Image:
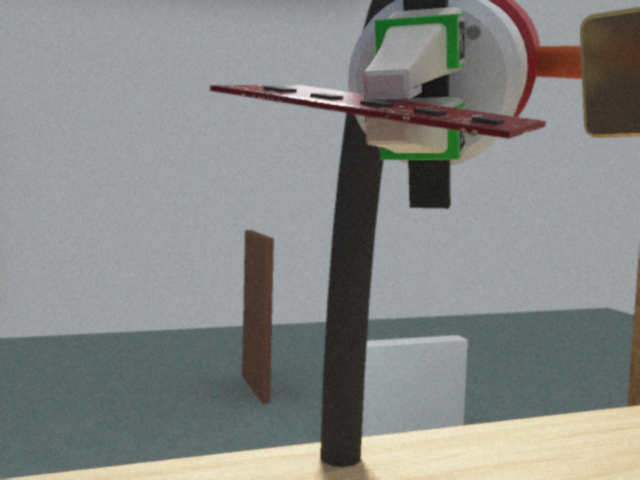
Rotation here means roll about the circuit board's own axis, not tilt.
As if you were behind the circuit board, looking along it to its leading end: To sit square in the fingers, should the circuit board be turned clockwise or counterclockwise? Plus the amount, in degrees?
9° clockwise
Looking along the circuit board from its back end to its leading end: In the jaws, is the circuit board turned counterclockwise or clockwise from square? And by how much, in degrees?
9° counterclockwise
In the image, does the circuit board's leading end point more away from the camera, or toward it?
toward
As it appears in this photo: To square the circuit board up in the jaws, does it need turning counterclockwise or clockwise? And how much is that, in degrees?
9° counterclockwise
